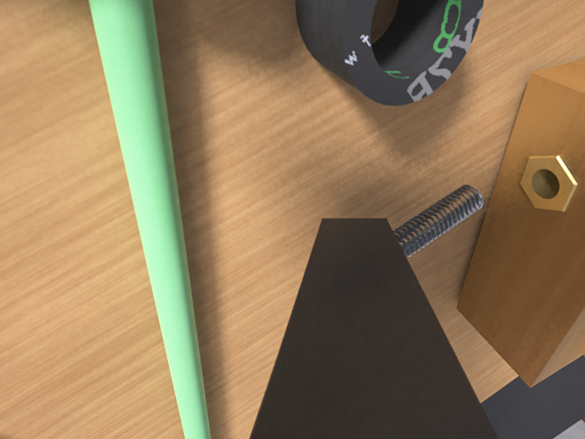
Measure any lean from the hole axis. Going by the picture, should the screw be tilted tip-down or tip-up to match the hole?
tip-down
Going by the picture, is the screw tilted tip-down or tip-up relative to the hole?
tip-up
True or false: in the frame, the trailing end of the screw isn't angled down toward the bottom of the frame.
False
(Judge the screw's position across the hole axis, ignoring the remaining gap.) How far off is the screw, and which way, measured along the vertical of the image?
3.1 mm toward the top
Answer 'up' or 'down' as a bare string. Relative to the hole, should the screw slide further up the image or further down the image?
down
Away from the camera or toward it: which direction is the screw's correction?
Away from the camera.
